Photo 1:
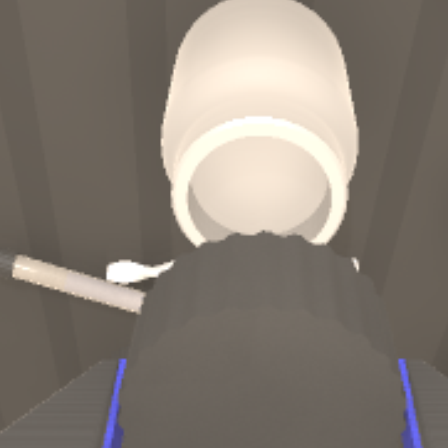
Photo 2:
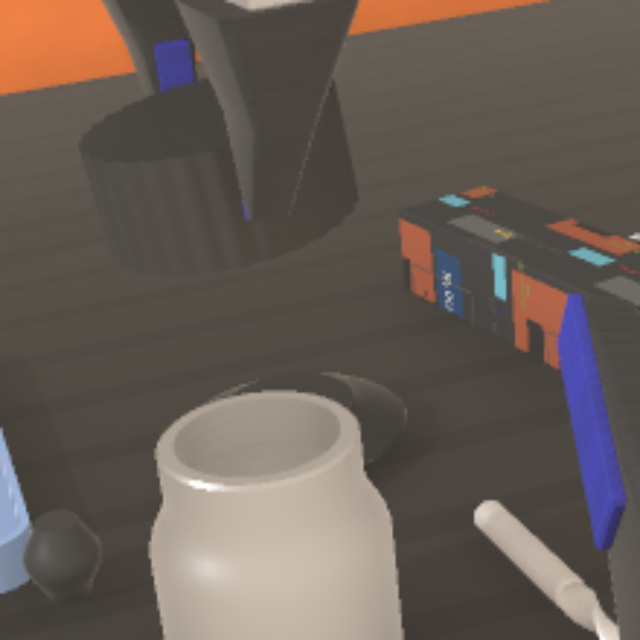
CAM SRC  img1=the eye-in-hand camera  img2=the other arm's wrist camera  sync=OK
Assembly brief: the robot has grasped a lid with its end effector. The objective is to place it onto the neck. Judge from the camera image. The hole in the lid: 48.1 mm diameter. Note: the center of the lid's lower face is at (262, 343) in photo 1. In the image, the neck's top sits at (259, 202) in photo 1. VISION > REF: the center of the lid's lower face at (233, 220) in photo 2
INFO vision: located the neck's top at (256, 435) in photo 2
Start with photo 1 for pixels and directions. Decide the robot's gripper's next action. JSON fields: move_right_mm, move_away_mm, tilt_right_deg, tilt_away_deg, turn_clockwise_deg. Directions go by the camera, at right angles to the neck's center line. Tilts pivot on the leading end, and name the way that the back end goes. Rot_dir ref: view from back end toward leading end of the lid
{"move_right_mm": -0.9, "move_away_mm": -1.6, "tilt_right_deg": 0, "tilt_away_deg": 7, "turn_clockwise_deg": 0}
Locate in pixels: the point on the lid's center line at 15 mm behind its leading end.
(262, 390)
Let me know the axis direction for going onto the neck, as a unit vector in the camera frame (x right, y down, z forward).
[0.00, -0.74, 0.68]
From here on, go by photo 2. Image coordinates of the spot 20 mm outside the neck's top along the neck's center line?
(245, 354)
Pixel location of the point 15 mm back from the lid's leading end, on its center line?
(216, 154)
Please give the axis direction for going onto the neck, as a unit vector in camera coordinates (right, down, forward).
[0.12, 0.92, 0.38]
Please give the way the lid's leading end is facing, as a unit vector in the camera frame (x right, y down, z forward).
[0.23, 0.88, 0.41]
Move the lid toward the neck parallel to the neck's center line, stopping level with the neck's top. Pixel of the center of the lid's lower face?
(262, 432)
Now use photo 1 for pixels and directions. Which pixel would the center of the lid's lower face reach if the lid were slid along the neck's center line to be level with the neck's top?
(262, 208)
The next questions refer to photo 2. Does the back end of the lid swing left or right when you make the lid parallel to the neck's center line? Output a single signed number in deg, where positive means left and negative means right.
-6
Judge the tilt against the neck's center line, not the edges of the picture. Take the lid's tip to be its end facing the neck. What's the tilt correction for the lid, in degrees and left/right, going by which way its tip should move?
6° left
